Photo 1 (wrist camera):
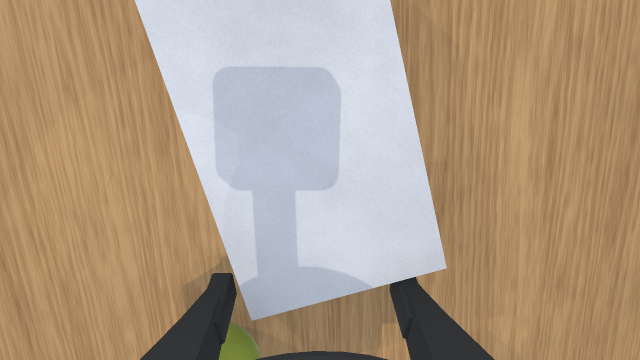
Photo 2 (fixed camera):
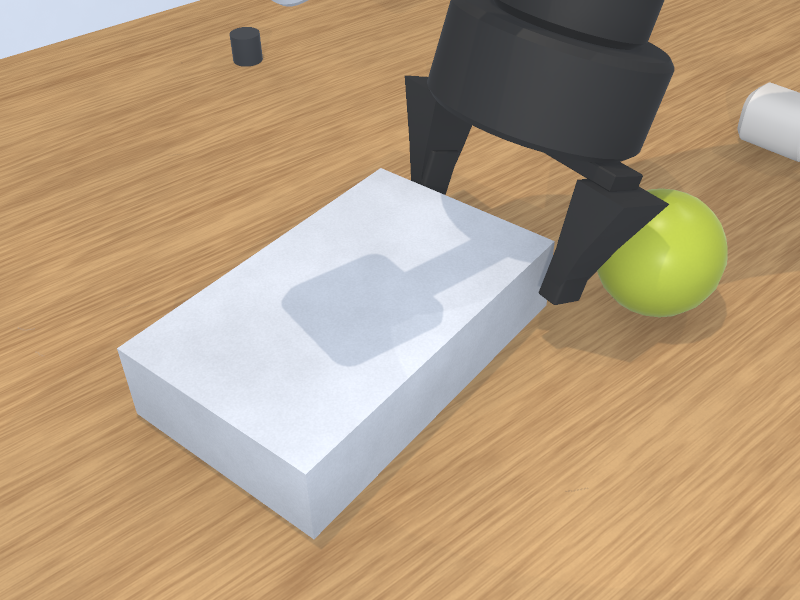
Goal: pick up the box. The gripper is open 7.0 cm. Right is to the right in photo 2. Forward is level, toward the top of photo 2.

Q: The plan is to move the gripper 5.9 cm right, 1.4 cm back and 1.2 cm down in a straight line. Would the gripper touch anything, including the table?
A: Yes
